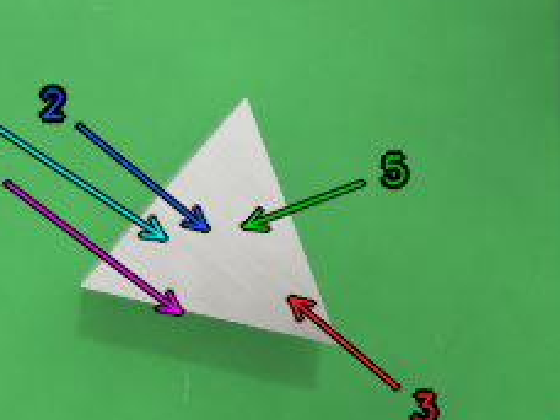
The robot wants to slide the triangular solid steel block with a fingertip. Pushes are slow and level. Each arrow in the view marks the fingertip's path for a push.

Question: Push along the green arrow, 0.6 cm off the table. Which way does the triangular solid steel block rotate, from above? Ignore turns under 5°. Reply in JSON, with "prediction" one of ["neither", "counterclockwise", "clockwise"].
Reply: {"prediction": "neither"}
